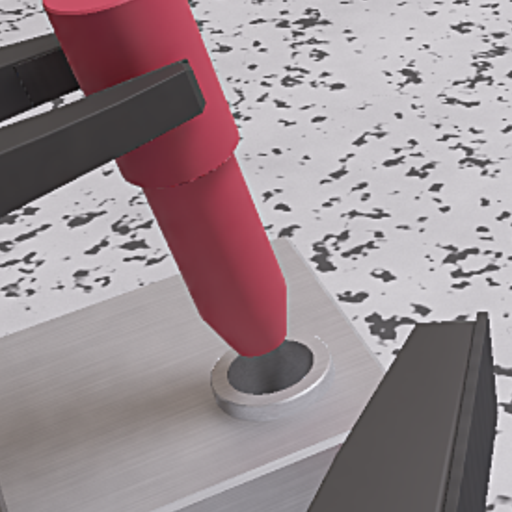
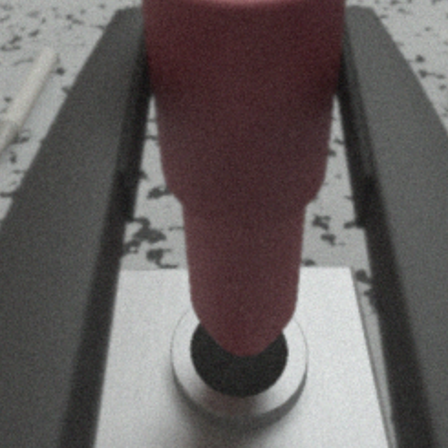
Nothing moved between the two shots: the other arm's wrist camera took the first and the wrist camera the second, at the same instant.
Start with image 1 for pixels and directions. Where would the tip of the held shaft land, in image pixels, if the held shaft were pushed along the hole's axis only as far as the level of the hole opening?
[269, 369]
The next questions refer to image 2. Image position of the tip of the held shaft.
[243, 324]
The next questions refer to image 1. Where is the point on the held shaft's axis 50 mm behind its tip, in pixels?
[179, 151]
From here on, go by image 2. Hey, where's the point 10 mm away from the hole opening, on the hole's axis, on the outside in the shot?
[238, 319]
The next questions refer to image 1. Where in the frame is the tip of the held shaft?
[260, 338]
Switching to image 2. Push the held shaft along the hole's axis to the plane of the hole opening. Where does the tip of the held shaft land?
[243, 350]
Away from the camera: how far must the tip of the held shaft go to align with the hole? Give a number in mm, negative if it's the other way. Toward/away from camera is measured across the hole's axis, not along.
1
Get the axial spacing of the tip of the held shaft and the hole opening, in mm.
9 mm
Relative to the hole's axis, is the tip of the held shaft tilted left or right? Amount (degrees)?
0 degrees
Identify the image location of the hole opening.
[238, 348]
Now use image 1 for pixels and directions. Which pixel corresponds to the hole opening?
[270, 366]
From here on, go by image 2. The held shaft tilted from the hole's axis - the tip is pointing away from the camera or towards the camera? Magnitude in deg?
Away, 5 degrees
